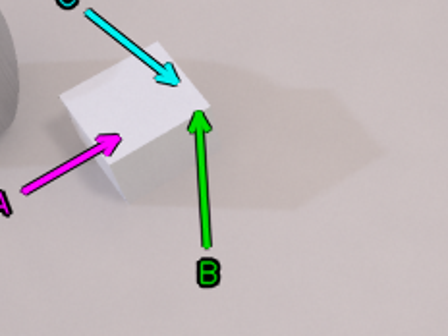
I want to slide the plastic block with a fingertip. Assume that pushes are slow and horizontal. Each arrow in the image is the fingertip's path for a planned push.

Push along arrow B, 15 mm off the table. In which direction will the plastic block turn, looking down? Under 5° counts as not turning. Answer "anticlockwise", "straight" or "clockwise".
anticlockwise
